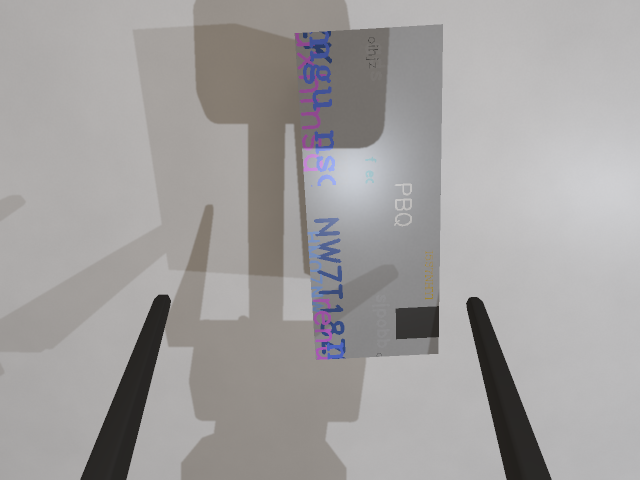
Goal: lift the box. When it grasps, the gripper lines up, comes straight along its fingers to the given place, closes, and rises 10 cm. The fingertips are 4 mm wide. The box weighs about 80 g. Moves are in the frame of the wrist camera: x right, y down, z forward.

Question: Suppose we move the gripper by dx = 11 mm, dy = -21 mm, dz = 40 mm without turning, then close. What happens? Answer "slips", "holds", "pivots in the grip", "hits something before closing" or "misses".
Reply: holds

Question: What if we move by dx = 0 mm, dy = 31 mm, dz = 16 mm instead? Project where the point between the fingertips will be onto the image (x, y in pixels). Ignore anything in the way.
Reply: (318, 392)

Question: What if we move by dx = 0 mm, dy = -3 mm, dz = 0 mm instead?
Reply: (318, 288)
